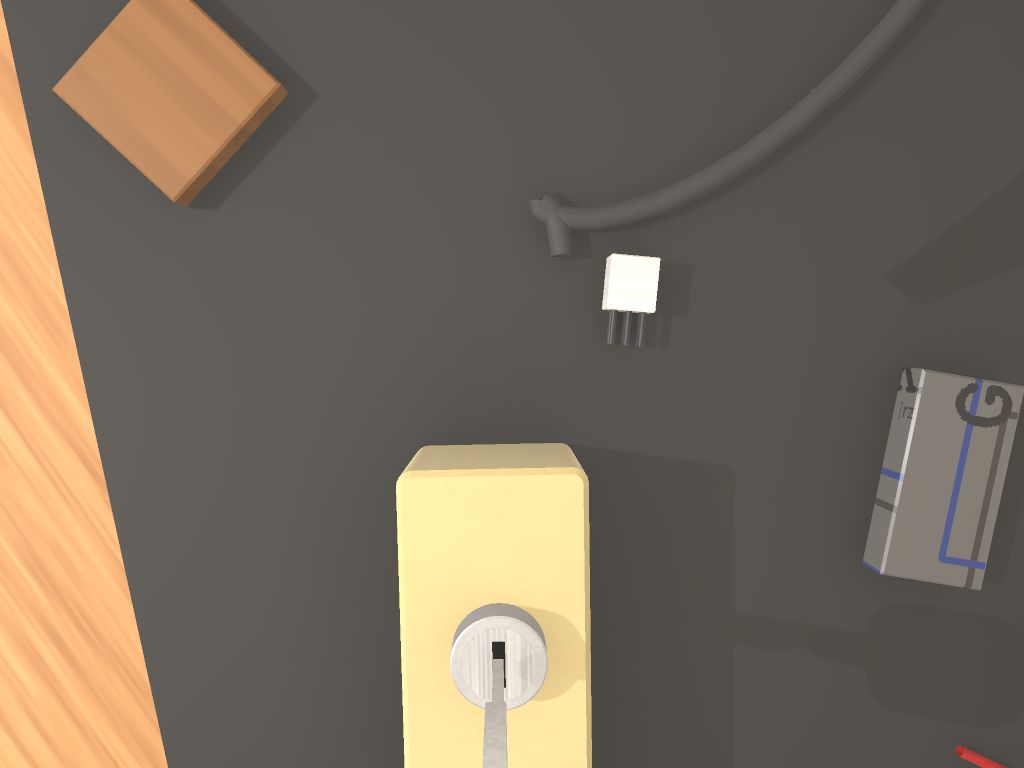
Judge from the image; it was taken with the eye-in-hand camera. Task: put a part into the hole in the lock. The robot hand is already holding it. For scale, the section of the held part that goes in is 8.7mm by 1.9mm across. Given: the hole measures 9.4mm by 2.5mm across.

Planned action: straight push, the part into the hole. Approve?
Yes. It's lined up and straight, so push it straight in.
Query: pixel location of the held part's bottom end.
(498, 674)
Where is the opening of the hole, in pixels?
(498, 664)
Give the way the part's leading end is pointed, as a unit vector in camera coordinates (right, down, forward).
[-0.01, -0.07, 1.00]
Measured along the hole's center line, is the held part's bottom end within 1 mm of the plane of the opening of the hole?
no
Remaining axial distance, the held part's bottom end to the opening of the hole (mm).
4 mm
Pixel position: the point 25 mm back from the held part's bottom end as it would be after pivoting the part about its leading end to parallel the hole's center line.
(497, 750)
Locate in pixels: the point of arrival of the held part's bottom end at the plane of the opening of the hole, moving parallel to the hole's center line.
(498, 664)
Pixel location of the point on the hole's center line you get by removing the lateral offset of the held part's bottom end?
(498, 673)
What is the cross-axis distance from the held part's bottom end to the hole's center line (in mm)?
0 mm
